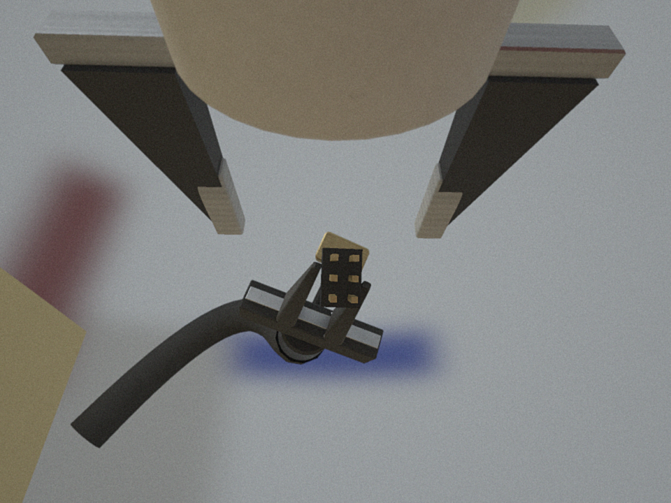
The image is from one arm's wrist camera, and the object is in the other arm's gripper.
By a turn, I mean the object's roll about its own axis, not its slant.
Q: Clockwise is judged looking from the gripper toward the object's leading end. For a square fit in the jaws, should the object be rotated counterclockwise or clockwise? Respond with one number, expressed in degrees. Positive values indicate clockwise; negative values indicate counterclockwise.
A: -19.0
